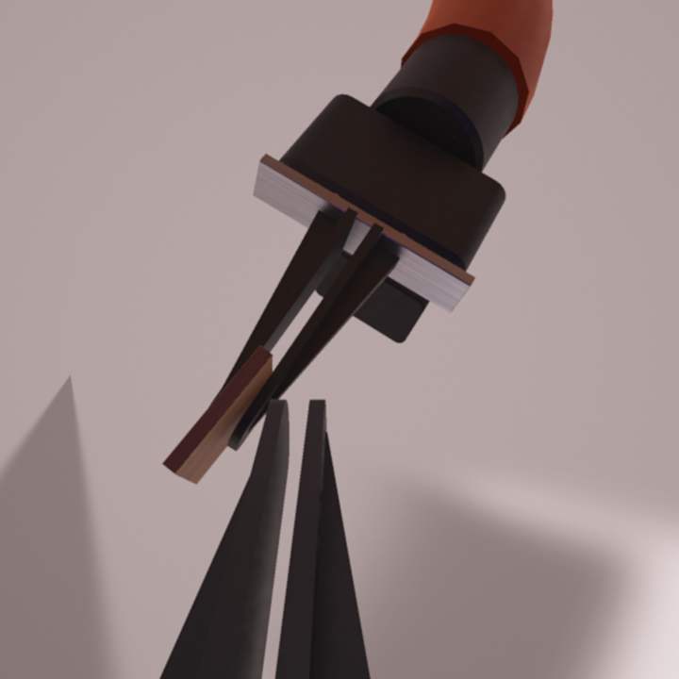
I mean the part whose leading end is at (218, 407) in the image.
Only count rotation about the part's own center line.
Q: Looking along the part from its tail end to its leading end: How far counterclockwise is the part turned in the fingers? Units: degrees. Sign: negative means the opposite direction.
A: 6

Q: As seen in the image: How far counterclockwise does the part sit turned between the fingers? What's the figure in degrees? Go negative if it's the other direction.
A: -6

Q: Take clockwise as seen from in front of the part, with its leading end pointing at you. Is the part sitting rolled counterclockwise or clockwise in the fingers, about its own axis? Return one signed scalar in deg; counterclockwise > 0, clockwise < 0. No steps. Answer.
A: -6
